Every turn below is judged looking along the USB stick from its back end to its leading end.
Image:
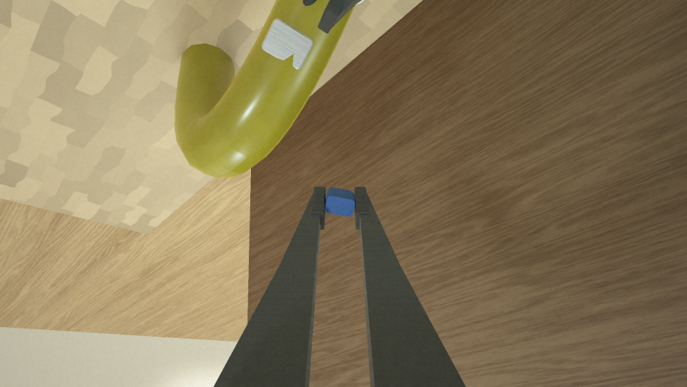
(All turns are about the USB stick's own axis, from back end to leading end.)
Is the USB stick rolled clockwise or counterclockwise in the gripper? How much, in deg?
clockwise, 10.5°
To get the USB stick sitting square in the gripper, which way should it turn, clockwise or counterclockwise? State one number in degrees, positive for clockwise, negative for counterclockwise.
-10.5
